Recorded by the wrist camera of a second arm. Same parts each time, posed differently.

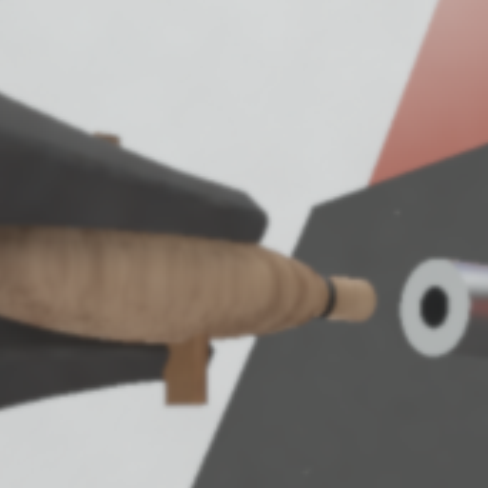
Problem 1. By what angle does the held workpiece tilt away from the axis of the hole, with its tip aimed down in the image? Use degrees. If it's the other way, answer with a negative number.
0

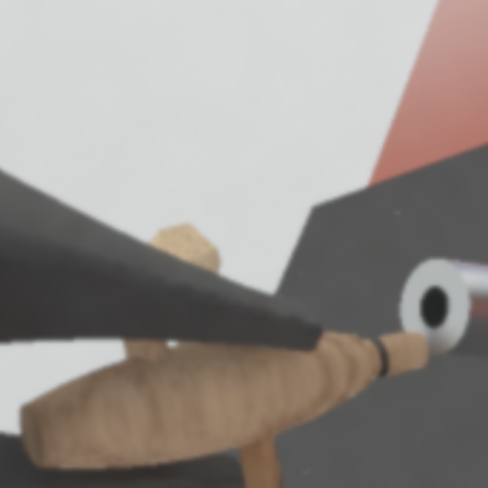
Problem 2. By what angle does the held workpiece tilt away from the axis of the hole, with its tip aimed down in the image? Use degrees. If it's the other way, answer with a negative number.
-14

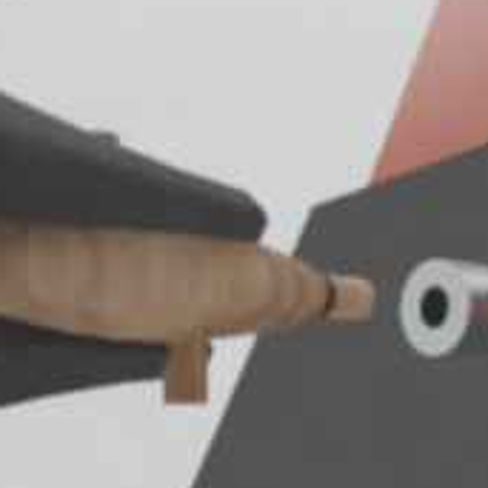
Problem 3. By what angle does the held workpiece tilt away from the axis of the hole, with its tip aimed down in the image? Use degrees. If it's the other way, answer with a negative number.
0

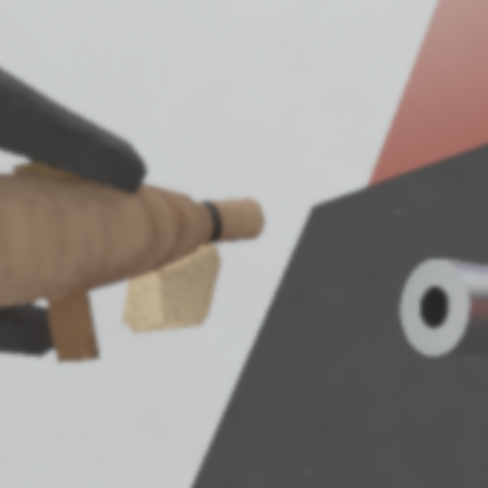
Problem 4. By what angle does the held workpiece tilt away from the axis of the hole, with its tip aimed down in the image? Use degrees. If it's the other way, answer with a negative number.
-11

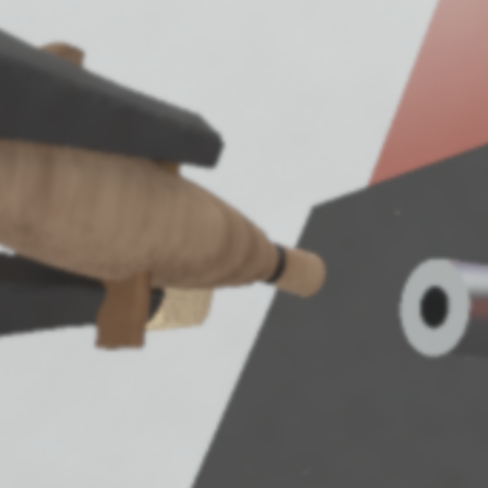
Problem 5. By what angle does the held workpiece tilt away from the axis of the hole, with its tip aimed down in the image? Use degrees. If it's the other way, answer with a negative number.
+8

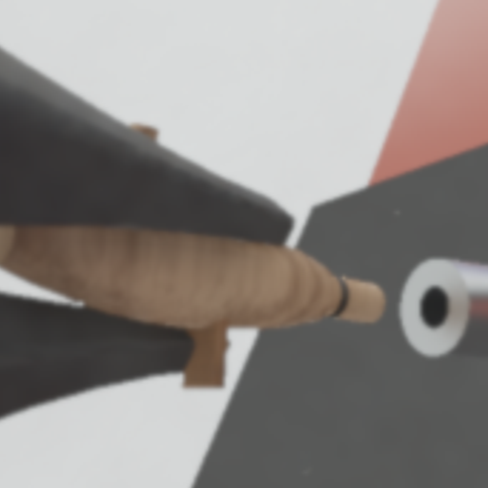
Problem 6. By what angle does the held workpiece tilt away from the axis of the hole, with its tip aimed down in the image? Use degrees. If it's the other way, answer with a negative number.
+4

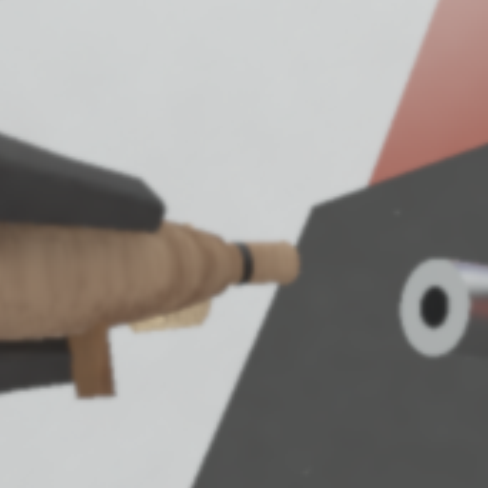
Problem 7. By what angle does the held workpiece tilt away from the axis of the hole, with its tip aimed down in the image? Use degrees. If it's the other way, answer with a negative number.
-8

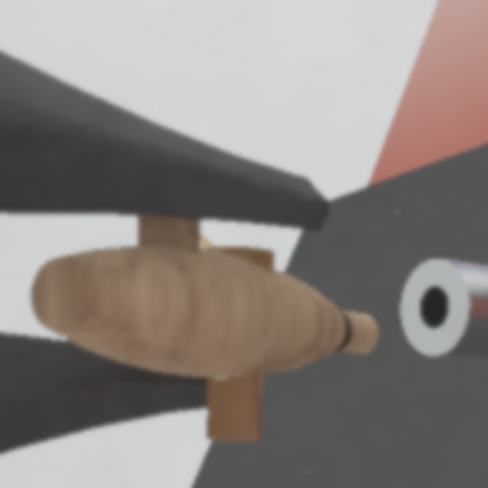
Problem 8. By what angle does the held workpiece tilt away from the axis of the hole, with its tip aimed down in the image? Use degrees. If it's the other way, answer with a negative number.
+2
